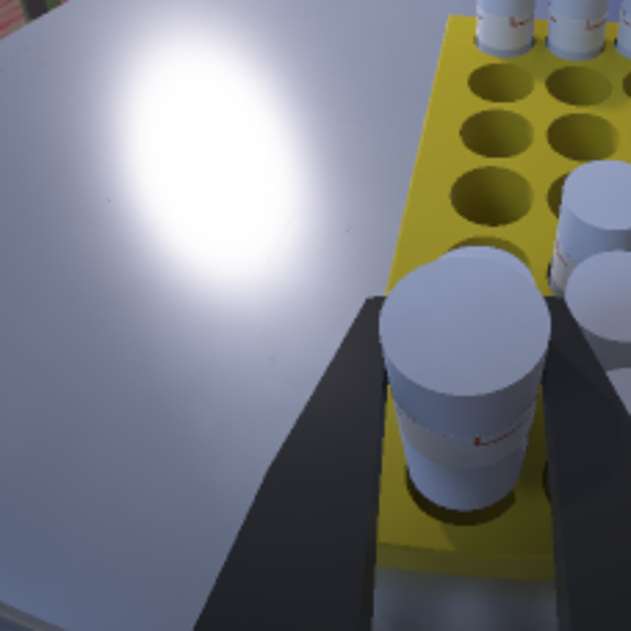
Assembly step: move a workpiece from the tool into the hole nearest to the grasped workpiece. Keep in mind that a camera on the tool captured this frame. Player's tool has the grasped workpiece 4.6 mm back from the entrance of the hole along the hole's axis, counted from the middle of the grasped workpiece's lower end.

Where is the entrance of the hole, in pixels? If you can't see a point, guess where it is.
(464,473)
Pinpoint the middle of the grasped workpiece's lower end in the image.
(464,462)
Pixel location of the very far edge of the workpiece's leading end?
(464,420)
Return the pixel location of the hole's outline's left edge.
(405,472)
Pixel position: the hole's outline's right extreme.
(524,472)
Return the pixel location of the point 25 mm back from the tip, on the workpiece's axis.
(464,408)
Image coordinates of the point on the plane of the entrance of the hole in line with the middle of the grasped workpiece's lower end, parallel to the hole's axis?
(464,470)
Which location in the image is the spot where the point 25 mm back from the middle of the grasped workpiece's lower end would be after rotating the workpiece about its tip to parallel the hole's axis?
(464,409)
